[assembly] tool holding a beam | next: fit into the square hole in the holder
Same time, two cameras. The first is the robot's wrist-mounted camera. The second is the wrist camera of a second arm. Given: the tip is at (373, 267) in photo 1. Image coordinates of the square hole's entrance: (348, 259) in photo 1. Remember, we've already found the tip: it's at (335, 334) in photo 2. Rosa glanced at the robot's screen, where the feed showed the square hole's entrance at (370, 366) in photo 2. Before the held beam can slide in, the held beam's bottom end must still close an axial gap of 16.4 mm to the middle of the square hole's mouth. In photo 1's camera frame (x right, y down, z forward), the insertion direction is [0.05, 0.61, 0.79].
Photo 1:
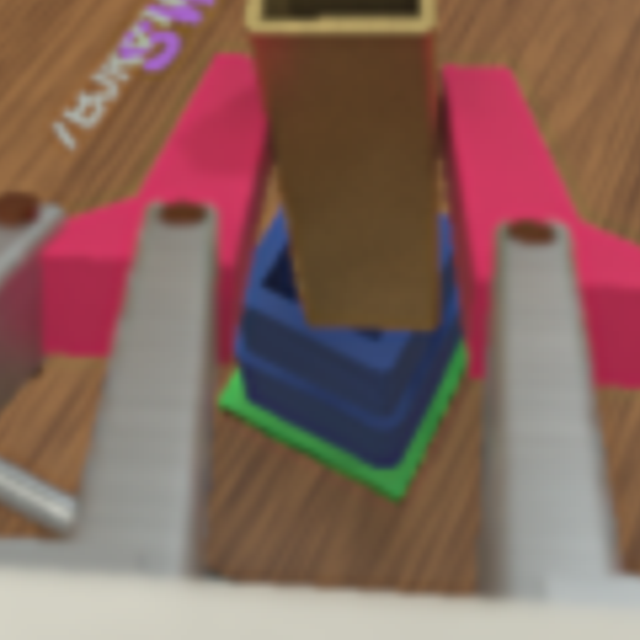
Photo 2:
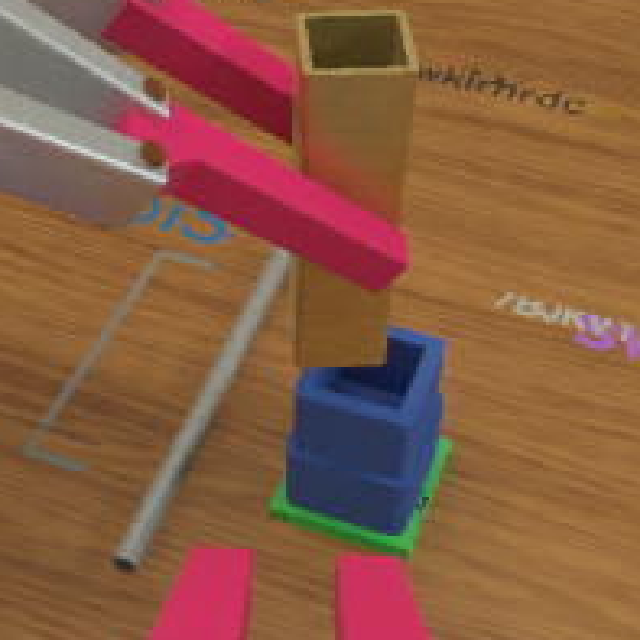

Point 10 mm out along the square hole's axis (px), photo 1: (346, 230)
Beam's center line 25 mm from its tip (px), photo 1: (365, 181)
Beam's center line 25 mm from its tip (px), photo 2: (341, 247)
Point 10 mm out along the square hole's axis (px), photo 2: (372, 337)
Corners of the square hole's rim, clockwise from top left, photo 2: (342, 324), (426, 346), (399, 410), (312, 386)
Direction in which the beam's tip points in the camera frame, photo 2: [0.00, 0.61, 0.79]
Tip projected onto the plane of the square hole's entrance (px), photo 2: (333, 383)
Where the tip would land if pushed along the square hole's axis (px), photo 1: (375, 312)

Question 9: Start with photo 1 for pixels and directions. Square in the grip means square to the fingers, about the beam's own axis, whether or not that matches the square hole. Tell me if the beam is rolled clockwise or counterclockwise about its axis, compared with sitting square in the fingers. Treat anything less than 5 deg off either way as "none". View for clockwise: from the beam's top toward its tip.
none

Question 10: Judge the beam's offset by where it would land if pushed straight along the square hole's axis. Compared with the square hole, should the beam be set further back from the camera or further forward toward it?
Further back

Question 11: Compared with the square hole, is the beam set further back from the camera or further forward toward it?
Further forward

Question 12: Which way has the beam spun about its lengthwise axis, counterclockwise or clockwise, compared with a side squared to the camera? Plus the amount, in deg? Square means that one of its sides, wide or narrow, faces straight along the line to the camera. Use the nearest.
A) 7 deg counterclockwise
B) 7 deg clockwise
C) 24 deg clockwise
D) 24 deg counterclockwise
B

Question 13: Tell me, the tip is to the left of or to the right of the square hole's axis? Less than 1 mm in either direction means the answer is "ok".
Right

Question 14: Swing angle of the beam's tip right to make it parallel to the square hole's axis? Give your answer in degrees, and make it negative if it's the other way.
-2

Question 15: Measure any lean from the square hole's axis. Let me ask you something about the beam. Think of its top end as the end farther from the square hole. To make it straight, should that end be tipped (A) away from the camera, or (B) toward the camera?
B

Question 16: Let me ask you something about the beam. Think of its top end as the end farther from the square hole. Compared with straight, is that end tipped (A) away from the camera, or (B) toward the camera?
A

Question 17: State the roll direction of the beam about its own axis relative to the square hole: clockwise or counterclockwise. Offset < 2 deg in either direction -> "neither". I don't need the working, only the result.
Counterclockwise

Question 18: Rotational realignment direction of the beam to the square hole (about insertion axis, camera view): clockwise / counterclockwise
clockwise

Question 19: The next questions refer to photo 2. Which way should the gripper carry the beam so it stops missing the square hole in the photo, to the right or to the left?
It should carry it to the right.
